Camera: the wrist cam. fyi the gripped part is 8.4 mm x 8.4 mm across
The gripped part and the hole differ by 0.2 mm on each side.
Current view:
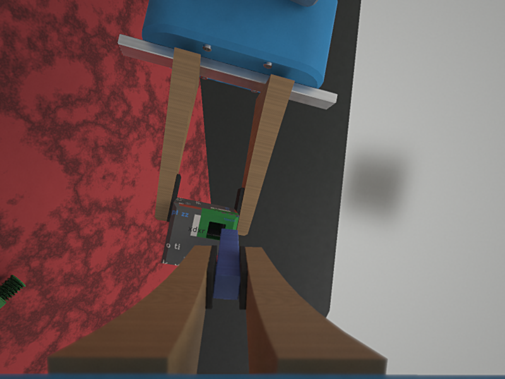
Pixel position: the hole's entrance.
[215, 231]
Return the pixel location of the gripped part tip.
[228, 237]
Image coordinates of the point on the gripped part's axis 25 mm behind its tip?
[228, 253]
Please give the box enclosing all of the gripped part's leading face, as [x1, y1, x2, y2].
[219, 228, 237, 245]
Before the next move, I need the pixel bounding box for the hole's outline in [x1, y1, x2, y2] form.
[205, 221, 226, 240]
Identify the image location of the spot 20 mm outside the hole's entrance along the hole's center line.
[218, 240]
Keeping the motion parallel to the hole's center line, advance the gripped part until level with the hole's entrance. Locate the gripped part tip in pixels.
[228, 235]
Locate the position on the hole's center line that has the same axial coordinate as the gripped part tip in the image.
[216, 232]
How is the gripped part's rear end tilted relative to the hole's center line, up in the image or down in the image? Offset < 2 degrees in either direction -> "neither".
Down
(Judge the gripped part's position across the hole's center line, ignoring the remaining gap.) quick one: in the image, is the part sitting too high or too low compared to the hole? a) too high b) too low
b
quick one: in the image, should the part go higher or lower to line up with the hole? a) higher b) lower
a
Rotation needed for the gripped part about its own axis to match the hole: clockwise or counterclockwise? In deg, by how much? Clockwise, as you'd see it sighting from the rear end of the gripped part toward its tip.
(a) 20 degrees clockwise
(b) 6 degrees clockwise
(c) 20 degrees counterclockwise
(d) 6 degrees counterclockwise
b
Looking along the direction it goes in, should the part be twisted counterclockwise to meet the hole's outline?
No.
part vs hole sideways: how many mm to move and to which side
6.3 mm, left
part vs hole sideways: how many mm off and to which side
6.3 mm, right
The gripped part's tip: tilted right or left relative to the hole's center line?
Right
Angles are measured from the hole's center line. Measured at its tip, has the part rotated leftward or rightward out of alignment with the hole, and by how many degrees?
Rightward, 6°
